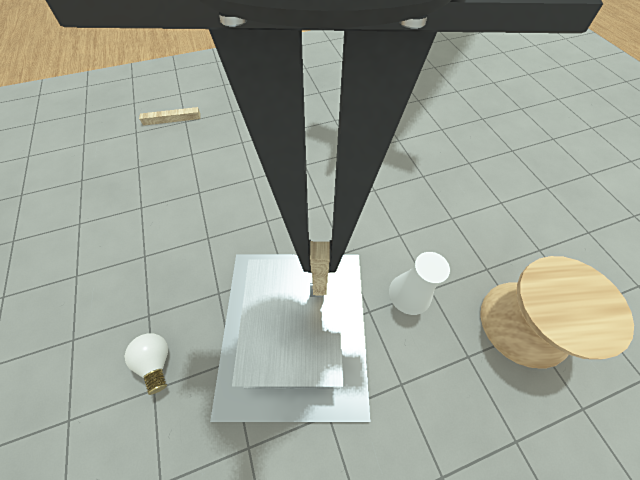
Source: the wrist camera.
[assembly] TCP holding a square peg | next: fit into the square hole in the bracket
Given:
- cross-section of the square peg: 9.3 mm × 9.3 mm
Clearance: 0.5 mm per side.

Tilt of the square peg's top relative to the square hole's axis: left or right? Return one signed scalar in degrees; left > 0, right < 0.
0
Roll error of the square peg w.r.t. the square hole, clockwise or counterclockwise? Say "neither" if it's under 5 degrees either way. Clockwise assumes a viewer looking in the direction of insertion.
neither
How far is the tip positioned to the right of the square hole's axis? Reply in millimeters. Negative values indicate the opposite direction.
+2.4
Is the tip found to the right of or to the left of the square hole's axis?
right
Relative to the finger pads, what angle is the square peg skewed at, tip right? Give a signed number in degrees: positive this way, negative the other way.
0
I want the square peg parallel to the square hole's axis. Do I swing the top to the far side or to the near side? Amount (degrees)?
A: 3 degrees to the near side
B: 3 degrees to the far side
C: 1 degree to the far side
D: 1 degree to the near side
B
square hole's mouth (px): [316, 289]
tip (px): [320, 288]
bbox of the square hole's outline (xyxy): [309, 283, 323, 296]
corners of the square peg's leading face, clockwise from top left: [313, 282], [326, 282], [326, 295], [313, 295]
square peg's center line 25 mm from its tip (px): [320, 276]
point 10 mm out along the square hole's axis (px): [316, 284]
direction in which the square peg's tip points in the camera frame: [0.00, 0.44, 0.90]
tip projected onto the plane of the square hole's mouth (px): [320, 291]
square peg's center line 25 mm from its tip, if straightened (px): [320, 274]
